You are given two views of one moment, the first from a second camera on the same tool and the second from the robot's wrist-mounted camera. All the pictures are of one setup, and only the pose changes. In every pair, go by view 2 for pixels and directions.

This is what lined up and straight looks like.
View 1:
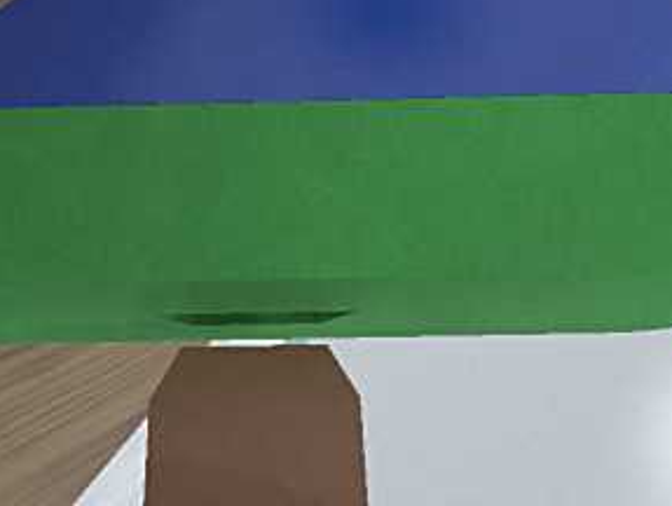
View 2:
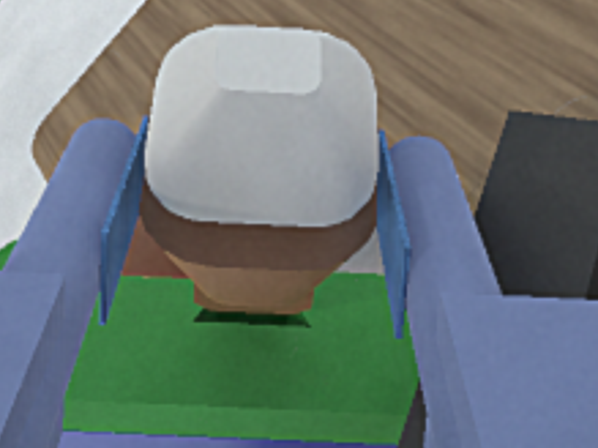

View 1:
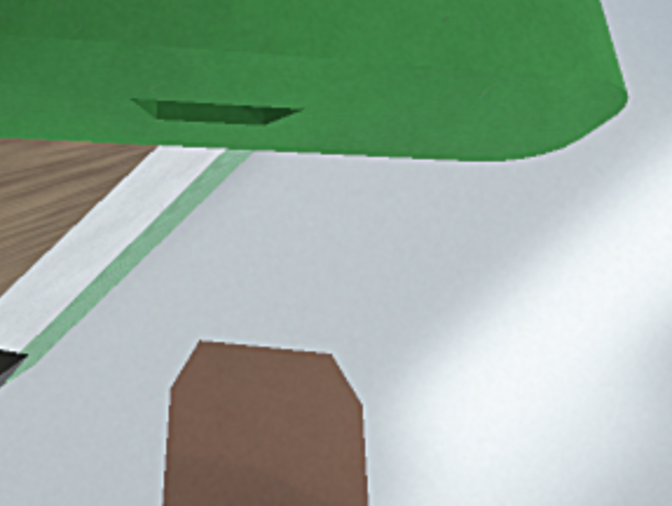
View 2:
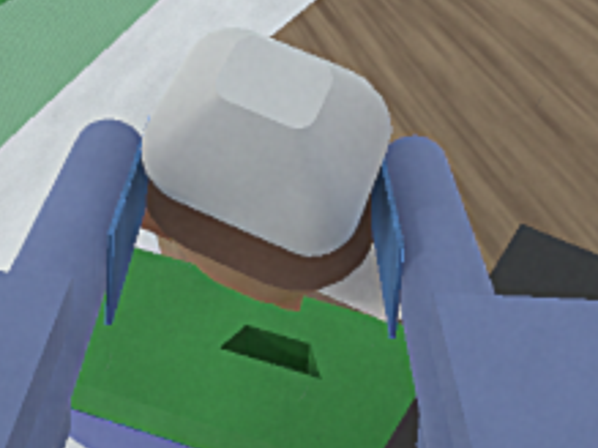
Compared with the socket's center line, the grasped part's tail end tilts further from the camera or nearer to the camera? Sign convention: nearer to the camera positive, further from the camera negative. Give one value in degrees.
+6
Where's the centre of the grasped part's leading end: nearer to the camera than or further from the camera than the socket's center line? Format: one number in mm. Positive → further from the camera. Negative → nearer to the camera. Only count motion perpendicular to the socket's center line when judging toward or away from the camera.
+1
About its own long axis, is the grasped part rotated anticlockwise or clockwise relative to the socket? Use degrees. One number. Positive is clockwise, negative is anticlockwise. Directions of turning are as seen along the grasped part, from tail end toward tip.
+7
